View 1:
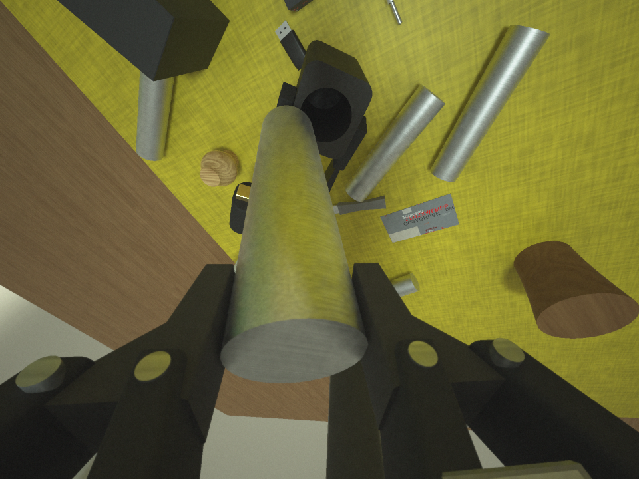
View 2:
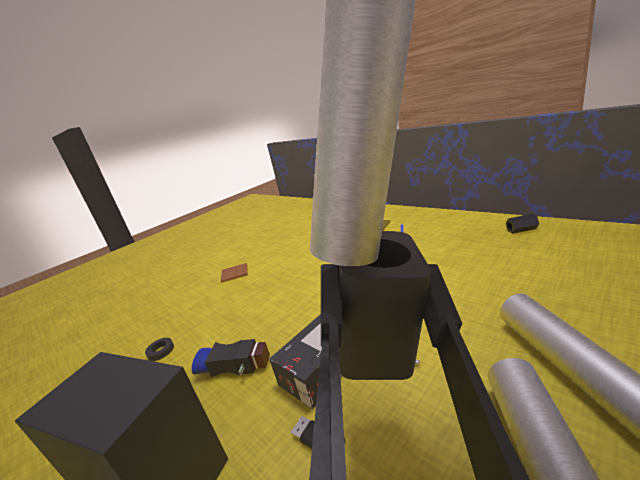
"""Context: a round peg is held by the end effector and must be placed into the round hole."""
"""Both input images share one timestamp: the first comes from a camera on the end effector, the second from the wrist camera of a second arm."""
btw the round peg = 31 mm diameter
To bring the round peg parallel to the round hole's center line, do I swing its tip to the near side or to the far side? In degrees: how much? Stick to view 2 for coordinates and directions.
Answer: Far side, 6°
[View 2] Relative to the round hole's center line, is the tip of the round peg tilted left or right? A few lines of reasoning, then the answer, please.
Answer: Tip at [343, 251]
50 mm back along its center line: [356, 136]
If it were straight, that would be at [347, 136]
The difference has a component of 7.4 px right
At about 2.55 px/mm, that's 7.4 / 2.55 = 2.9 mm
Its back end leans asin(2.9 / 50) = 3° that way, so its tip points left
So: Left
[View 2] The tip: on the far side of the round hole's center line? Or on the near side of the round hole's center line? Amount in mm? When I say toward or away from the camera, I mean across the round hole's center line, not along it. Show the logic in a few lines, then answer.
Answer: View 2: tip at [343, 251], round hole at [379, 251]
View 1: tip at [287, 133], round hole at [325, 117]
Let g be the gap along the axis, d the offset away from view 2's camera, and s the offset to the right in view 2
s ≈ -16.7 mm
In view 2 it looks -1.4 mm out along the axis: 0.89 g + 0.46 d + 0.03 s = -1.4
In view 1 it looks 7.1 mm out along the axis: 0.34 g - 0.77 d + 0.53 s = 7.1
Solving: g = 7.9 mm, d = -17.2 mm
So: Near side, 17.2 mm
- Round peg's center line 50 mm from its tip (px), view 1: [289, 173]
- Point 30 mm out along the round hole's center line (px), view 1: [327, 139]
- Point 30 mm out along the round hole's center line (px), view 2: [384, 194]
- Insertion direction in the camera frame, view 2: [0.00, 0.90, 0.43]
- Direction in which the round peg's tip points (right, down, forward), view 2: [-0.07, 0.94, 0.34]
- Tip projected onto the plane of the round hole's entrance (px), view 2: [343, 266]
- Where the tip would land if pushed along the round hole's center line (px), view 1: [288, 128]
